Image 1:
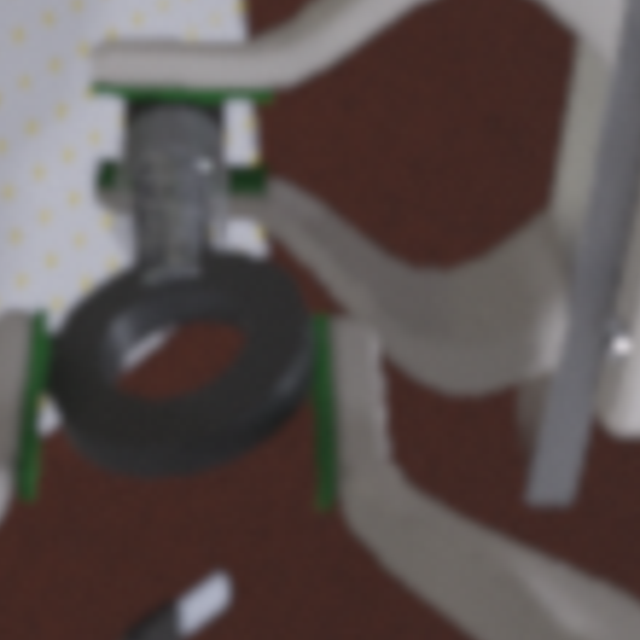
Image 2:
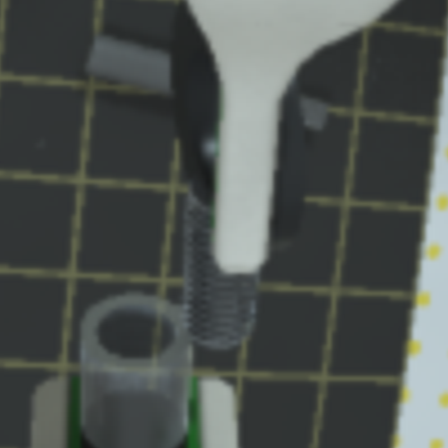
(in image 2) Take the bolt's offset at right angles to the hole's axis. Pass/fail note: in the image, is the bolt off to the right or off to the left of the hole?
Off to the right
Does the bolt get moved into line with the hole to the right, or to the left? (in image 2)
left
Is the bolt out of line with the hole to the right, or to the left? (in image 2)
right
